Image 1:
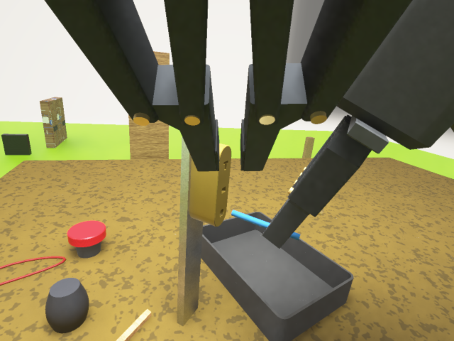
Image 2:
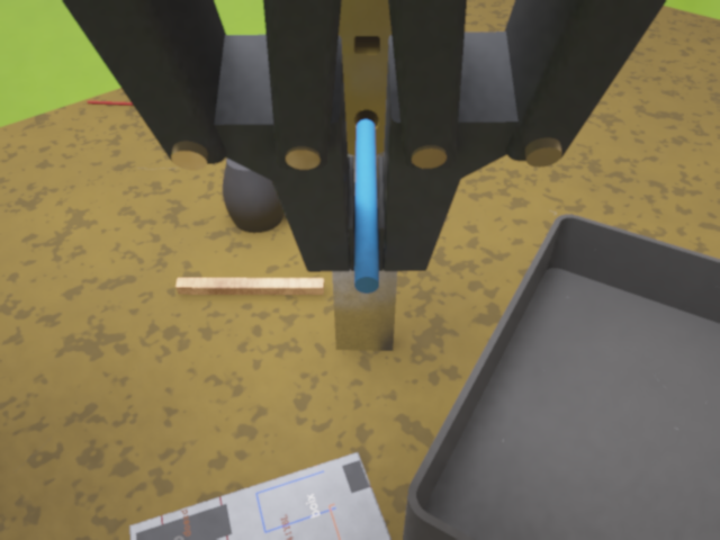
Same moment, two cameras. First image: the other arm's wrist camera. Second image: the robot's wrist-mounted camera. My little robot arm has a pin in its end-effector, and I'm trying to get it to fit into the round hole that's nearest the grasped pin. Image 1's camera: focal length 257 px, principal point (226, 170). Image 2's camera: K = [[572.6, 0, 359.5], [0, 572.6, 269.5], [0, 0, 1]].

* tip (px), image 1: (232, 212)
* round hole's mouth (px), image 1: (221, 212)
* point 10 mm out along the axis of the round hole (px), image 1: (232, 216)
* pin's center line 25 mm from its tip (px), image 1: (262, 223)
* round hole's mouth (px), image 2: (366, 121)
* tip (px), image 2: (365, 128)
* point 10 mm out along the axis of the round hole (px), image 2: (365, 140)
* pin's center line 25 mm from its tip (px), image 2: (366, 189)
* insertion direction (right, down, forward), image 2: [0.04, -0.68, 0.73]
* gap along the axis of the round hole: 9.6 mm
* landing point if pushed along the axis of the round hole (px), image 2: (366, 109)
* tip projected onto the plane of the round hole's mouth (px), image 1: (222, 209)
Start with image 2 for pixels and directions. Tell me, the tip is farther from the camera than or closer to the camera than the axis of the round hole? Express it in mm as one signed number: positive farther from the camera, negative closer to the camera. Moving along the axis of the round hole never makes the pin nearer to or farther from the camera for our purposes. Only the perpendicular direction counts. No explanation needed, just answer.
-3.2
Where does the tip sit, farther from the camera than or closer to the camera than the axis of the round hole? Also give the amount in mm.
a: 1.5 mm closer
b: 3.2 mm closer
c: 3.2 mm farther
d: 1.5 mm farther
b
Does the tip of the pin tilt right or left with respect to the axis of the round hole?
left
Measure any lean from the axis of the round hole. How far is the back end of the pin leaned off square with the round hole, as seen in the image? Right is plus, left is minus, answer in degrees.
2°
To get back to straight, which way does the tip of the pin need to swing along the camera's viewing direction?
Away from the camera
